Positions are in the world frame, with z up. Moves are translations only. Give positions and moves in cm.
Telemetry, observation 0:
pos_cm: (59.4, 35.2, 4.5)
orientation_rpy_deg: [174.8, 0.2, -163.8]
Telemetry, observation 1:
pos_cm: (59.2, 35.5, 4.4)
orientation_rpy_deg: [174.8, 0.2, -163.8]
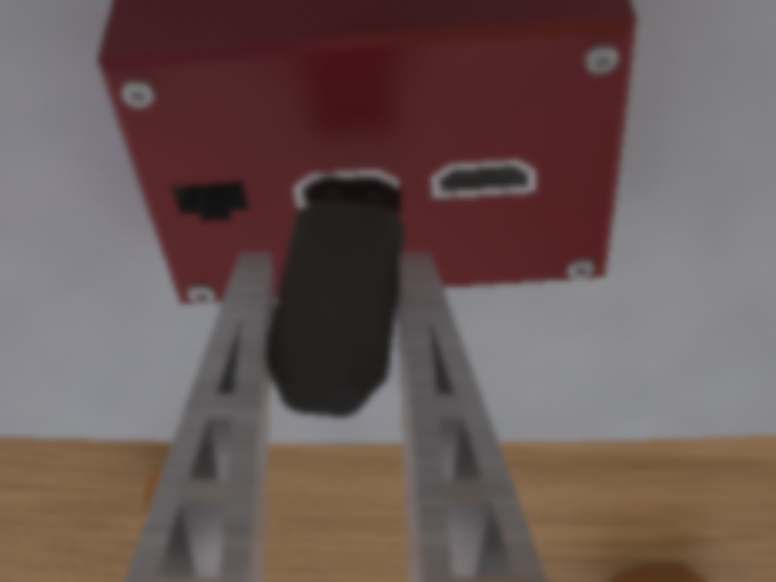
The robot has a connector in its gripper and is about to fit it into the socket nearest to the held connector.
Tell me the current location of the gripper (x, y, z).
(59.2, 35.5, 4.4)
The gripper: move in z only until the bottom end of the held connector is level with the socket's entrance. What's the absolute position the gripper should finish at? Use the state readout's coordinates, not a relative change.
(59.2, 35.5, 3.7)
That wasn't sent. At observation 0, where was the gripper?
(59.4, 35.2, 4.5)
